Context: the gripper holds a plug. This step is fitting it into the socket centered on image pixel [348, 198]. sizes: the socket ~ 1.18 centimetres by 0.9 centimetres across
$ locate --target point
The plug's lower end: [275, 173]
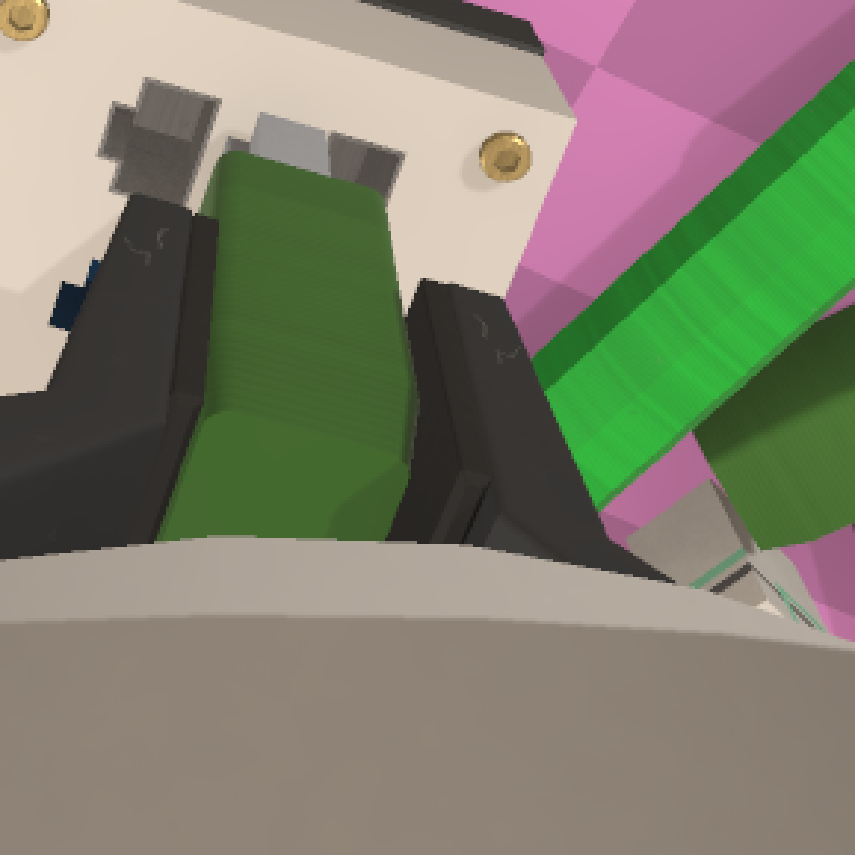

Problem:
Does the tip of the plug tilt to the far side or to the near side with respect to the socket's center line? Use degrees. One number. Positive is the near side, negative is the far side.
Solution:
0

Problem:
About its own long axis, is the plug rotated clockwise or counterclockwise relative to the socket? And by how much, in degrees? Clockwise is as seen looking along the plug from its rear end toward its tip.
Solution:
0 degrees
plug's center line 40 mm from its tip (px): [275, 456]

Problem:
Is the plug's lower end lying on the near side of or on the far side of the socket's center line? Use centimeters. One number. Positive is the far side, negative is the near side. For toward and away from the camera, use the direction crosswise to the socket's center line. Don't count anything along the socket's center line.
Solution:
-0.42

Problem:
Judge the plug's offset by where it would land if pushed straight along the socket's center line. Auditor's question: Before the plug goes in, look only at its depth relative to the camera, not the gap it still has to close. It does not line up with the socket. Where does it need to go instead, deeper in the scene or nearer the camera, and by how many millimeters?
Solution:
Deeper in the scene, 4.2 mm
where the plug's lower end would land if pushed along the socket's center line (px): [275, 164]
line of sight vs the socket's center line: 28 degrees
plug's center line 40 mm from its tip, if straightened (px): [275, 456]
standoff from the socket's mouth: 0.20 cm
